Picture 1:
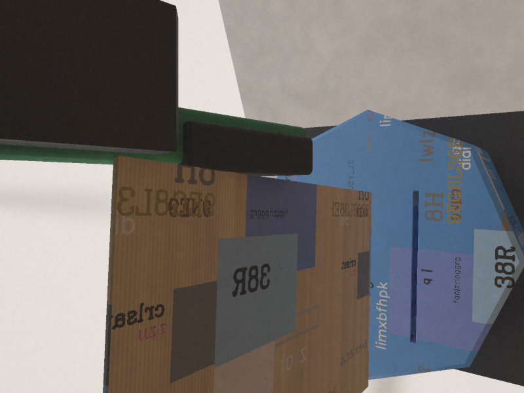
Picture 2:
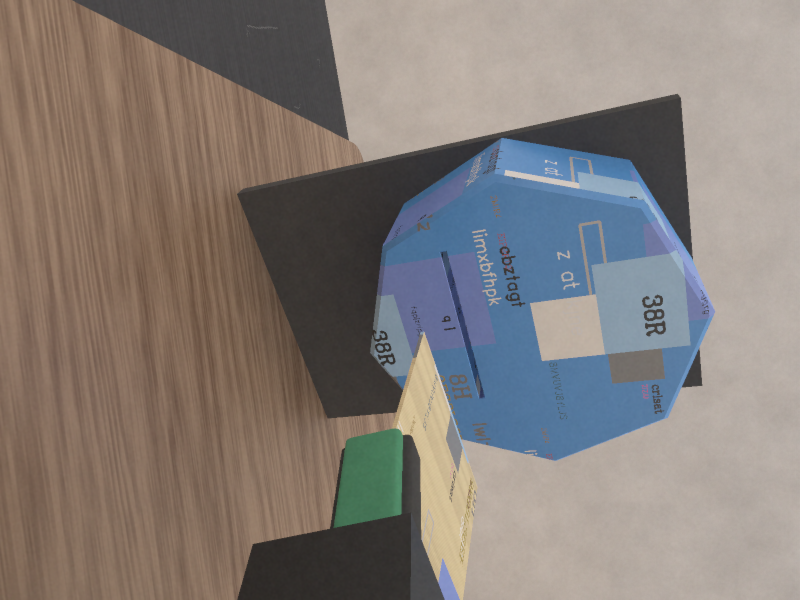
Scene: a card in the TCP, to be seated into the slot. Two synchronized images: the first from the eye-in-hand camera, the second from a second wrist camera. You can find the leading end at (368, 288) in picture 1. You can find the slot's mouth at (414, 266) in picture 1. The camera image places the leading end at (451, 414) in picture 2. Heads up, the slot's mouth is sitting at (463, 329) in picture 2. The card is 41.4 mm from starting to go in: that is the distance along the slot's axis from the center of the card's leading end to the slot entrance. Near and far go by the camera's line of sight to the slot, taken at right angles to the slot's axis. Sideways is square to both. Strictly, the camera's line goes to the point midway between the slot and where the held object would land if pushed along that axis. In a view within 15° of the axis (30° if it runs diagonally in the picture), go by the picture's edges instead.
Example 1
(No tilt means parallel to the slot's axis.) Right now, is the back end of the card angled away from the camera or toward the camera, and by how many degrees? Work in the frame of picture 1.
Toward the camera, 3 degrees
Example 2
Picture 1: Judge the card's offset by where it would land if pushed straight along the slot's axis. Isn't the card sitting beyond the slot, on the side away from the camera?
Yes
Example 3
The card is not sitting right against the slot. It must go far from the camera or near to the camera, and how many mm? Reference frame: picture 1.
Near to the camera, by 1.1 mm.
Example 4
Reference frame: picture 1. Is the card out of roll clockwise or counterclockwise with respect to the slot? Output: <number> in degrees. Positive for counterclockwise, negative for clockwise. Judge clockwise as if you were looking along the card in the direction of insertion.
1
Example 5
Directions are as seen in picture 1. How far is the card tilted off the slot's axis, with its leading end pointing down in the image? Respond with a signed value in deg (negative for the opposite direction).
2
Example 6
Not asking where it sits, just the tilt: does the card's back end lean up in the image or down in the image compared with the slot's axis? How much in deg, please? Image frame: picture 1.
Up, 2 degrees
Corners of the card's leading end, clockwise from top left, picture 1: (369, 197), (372, 197), (368, 381), (365, 380)
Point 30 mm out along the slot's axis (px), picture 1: (387, 281)
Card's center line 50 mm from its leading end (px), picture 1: (275, 326)
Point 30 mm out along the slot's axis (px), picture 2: (451, 388)
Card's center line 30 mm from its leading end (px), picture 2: (432, 509)
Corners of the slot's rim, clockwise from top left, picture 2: (440, 254), (446, 253), (484, 396), (478, 397)
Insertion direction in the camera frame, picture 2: [0.20, -0.49, 0.85]
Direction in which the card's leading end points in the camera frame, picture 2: [0.21, -0.54, 0.82]
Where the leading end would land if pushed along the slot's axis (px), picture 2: (467, 328)
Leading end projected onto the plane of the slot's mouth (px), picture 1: (410, 266)
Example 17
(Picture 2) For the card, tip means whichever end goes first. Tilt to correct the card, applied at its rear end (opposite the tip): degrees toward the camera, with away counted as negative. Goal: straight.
3°
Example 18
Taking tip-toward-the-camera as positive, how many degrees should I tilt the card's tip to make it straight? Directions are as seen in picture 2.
-3 degrees
